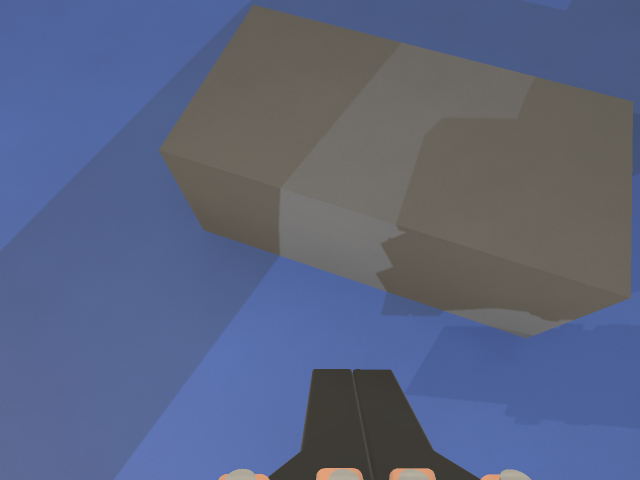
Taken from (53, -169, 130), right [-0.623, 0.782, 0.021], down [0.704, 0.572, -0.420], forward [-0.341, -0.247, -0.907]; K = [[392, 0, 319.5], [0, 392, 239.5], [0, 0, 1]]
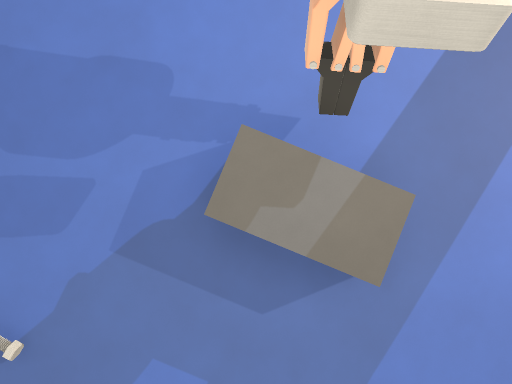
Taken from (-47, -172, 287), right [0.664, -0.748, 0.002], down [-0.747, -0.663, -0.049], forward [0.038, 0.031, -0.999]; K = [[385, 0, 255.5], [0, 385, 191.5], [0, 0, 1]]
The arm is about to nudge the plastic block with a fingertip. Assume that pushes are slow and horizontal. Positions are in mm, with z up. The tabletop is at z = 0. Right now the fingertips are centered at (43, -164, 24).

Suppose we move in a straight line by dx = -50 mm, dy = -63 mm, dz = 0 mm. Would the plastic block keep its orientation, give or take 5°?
No.
